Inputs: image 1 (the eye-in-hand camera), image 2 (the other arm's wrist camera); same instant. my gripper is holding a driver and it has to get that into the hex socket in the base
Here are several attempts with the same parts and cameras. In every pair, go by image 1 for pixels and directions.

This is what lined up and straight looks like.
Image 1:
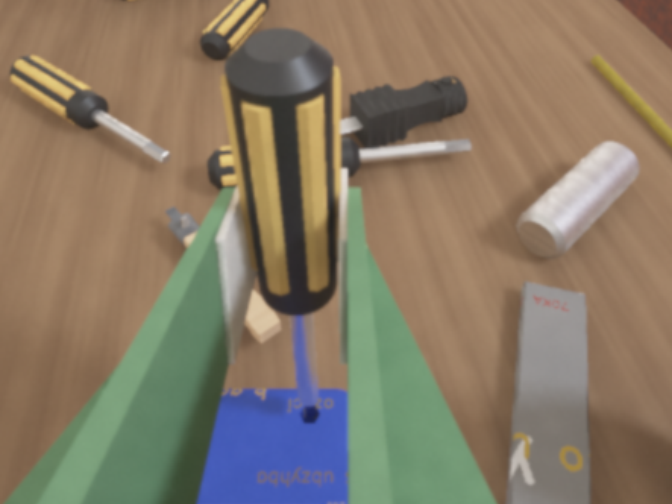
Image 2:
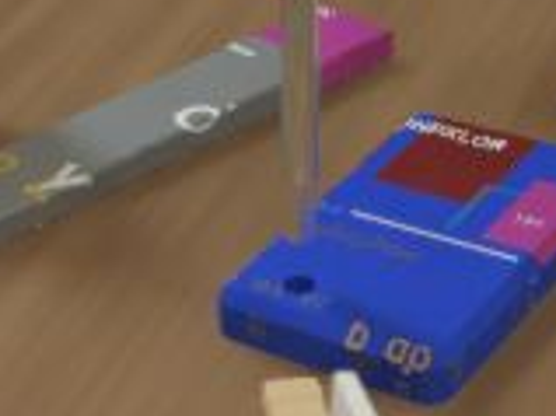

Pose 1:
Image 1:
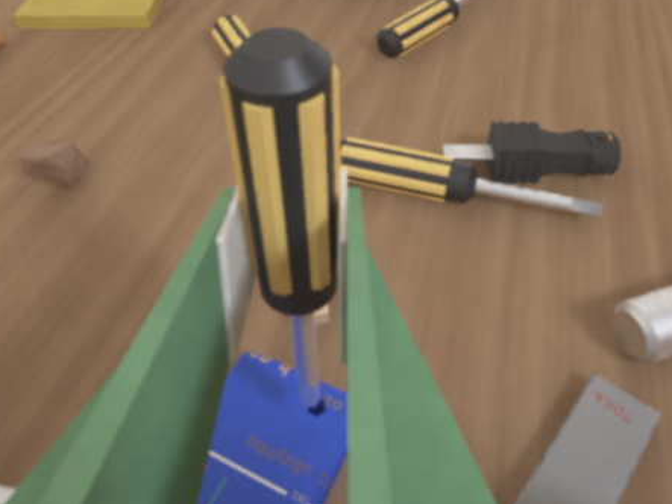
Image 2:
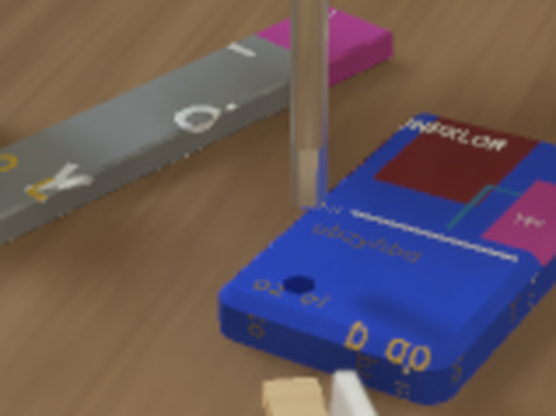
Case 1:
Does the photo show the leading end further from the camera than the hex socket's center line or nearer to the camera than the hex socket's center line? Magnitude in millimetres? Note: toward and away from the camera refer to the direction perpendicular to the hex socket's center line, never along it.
nearer, 3.6 mm

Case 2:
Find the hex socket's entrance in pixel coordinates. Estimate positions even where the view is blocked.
(316,406)

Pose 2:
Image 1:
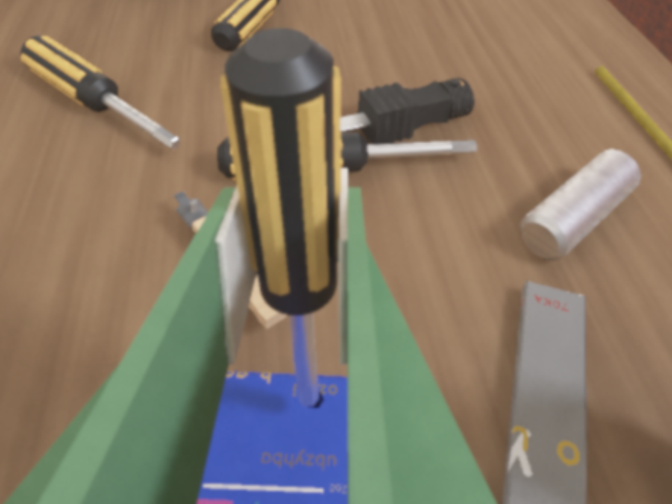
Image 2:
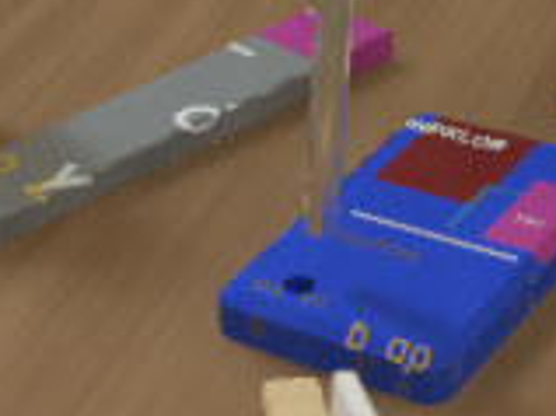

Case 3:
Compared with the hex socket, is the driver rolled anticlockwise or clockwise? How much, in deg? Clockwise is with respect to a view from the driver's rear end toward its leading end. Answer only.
anticlockwise, 1°

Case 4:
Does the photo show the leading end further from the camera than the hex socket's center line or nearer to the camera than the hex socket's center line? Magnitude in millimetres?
nearer, 3.6 mm

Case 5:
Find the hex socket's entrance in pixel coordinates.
(314,399)

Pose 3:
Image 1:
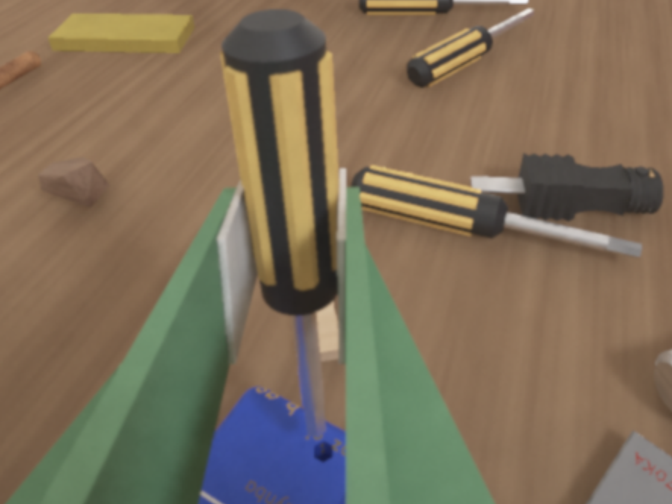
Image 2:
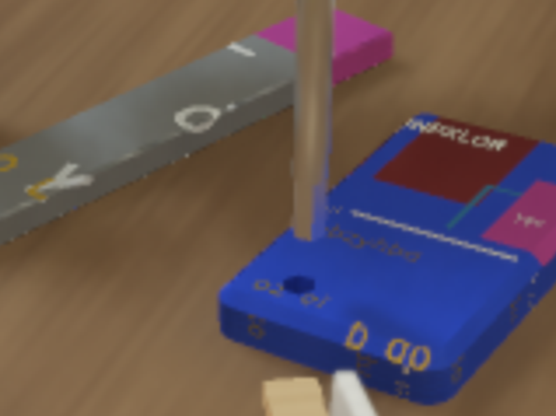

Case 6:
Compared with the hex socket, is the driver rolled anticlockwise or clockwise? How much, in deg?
anticlockwise, 8°

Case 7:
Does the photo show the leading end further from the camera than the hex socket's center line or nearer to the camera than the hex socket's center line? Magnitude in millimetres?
further, 0.8 mm

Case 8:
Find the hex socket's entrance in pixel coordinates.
(323,451)

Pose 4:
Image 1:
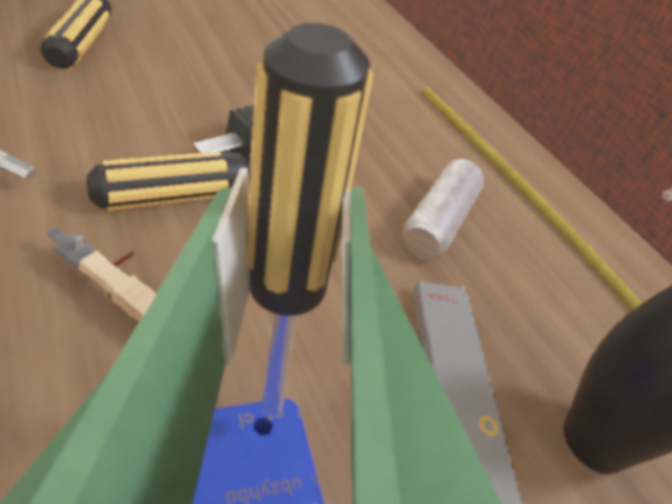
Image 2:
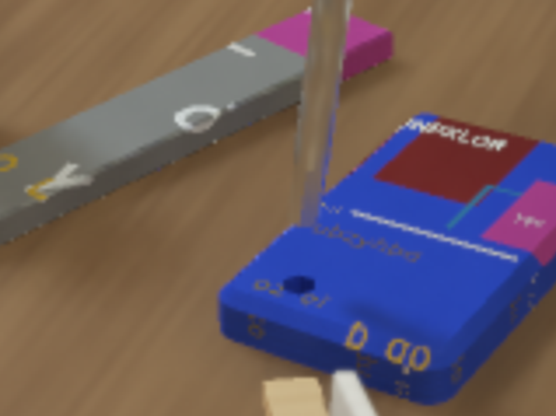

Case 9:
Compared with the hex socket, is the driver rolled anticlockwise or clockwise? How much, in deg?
clockwise, 14°

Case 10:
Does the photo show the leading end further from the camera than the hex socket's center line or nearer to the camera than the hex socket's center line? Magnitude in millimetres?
nearer, 0.9 mm

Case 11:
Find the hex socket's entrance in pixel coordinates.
(263,426)

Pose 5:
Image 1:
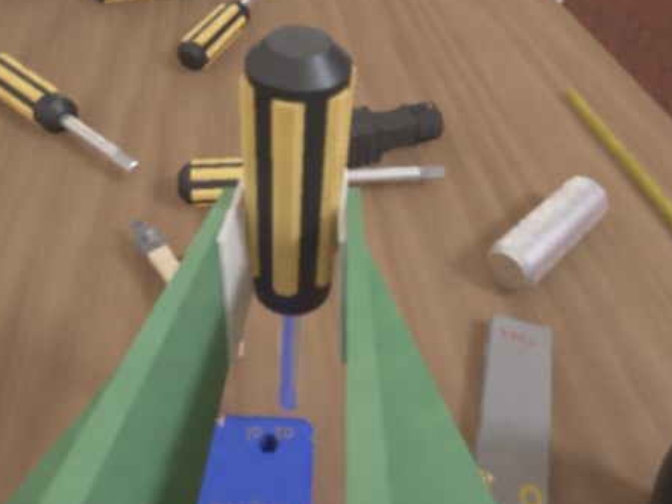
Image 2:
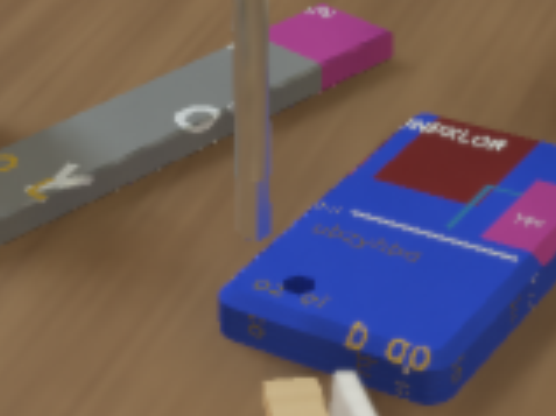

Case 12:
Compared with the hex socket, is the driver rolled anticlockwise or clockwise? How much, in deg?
anticlockwise, 15°

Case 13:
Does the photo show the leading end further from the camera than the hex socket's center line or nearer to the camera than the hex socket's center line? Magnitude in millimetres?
further, 4.8 mm

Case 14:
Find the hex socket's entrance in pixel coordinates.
(268,443)
